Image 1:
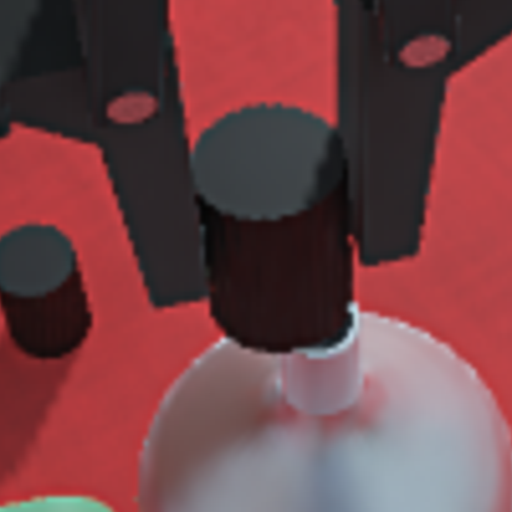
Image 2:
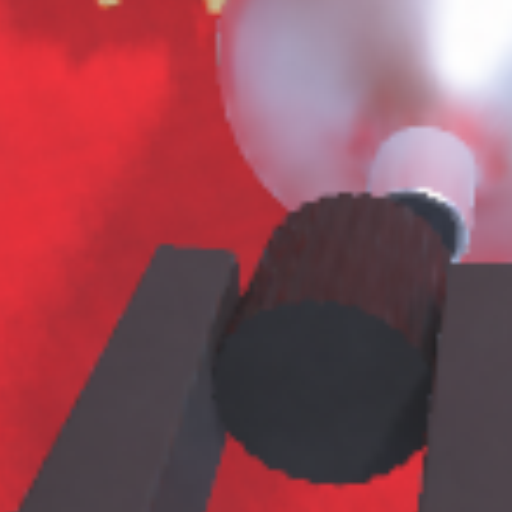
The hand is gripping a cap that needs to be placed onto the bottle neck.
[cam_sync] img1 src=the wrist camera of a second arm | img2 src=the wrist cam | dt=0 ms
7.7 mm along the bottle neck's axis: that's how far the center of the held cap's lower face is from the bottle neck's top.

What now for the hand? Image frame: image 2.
Swing the cap's rear end 6 deg further from the camera, pivoting on its leading end. Move the cap 4.2 mm to the right and 1.3 mm nearer to the camera. Then push it straight on.
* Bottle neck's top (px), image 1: (317, 320)
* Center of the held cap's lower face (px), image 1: (281, 296)
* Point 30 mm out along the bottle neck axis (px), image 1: (309, 175)
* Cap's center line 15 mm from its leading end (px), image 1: (272, 213)
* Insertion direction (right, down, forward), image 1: [0.04, 0.54, 0.84]
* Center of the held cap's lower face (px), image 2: (358, 276)
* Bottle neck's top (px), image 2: (413, 236)
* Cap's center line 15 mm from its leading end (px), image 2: (338, 346)
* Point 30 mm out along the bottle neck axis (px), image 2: (381, 407)
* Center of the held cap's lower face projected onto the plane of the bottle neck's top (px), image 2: (367, 238)
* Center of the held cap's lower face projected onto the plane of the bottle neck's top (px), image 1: (284, 330)
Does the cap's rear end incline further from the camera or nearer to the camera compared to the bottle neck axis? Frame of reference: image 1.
Further
